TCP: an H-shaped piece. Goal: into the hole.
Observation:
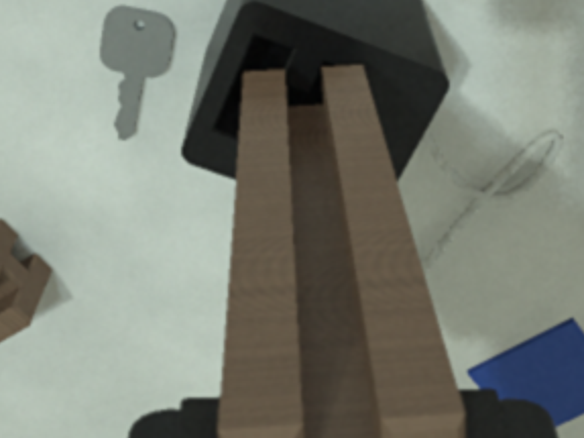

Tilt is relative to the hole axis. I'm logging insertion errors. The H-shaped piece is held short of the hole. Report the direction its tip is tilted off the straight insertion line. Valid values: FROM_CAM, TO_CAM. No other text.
FROM_CAM
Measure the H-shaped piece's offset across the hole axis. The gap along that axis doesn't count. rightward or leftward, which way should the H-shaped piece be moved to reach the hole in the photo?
leftward
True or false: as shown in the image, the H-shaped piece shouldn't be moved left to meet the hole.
False
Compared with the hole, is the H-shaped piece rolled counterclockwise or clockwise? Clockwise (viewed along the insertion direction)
Counterclockwise
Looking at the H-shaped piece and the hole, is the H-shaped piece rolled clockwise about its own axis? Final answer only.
No
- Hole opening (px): x=286, y=103
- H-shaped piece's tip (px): x=305, y=121
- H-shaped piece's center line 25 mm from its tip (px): x=310, y=162
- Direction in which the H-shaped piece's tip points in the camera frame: [-0.03, -0.33, 0.94]
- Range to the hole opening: 24.7 cm
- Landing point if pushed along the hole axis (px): x=305, y=102
